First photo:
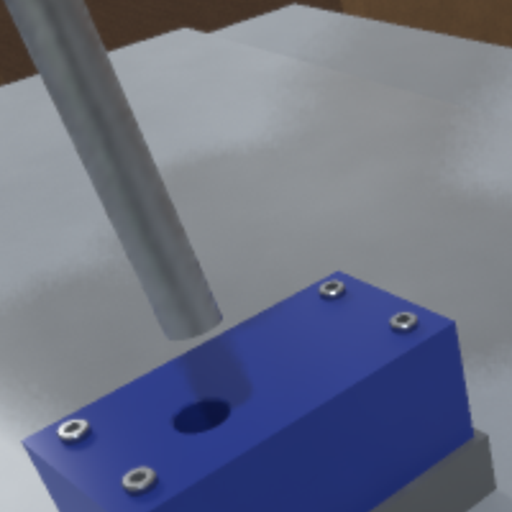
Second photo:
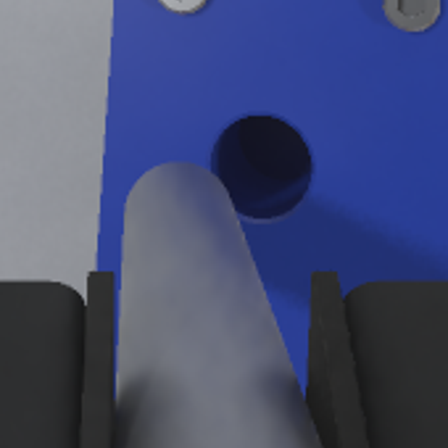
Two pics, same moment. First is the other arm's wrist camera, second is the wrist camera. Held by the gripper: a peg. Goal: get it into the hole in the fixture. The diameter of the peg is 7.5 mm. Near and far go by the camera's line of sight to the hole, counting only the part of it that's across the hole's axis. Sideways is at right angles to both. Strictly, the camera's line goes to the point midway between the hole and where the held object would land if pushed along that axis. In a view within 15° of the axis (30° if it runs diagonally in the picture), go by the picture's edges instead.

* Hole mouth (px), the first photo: [201, 414]
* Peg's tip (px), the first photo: [194, 326]
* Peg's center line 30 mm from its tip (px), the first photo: [84, 87]
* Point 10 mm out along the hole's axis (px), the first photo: [178, 354]
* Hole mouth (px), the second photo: [260, 167]
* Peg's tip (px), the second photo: [179, 217]
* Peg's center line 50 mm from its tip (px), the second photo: [213, 440]
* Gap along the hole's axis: 14.9 mm
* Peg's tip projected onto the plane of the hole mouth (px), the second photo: [206, 185]
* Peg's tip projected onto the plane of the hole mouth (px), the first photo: [227, 419]
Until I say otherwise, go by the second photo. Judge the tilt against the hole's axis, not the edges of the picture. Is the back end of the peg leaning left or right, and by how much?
Right, 10°
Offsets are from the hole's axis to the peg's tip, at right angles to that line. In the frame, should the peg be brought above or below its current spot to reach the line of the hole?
Above
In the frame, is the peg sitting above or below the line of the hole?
Below
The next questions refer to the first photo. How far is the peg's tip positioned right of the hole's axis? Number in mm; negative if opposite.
3.1
